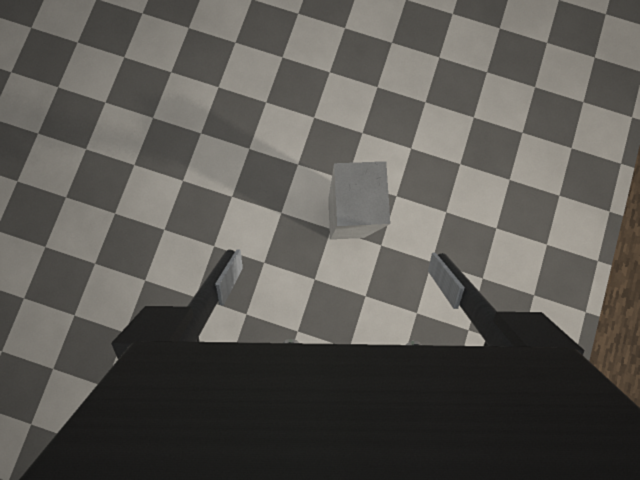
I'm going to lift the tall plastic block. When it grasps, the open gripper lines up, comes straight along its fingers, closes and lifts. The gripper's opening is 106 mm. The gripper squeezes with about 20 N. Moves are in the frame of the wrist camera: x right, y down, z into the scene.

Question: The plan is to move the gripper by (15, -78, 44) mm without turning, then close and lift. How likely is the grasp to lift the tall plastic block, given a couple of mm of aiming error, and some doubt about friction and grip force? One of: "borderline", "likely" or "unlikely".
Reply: borderline

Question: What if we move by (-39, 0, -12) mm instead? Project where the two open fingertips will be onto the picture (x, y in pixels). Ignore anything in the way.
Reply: (160, 260) and (364, 263)

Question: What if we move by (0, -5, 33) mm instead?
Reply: (256, 247) and (409, 250)
